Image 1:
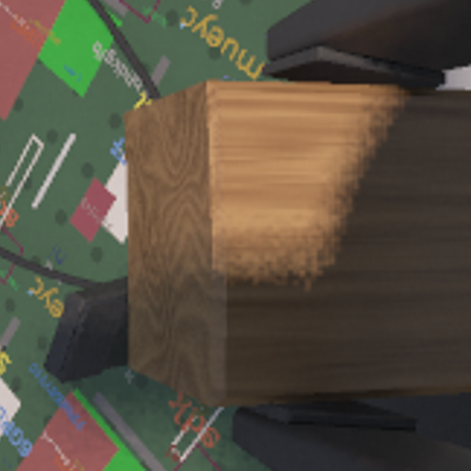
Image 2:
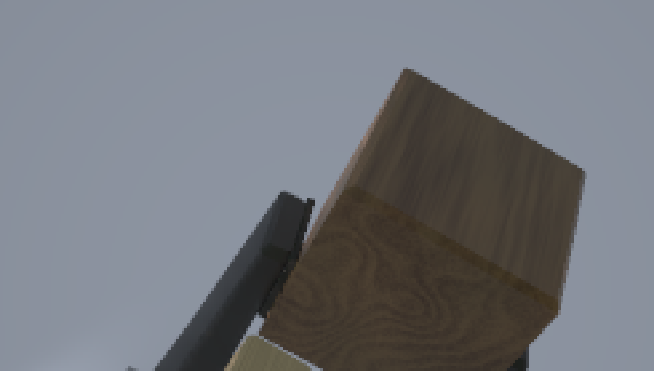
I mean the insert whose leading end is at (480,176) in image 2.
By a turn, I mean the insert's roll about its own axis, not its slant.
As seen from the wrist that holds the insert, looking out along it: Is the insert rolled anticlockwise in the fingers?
yes
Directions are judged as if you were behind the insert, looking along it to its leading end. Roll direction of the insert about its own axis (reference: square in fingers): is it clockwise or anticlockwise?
anticlockwise
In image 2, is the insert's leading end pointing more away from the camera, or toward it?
toward
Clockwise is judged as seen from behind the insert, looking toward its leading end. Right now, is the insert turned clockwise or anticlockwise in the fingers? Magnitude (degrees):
anticlockwise, 7°
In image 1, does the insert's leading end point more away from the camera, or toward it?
away
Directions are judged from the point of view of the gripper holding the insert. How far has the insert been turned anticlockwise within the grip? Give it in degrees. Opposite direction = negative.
7
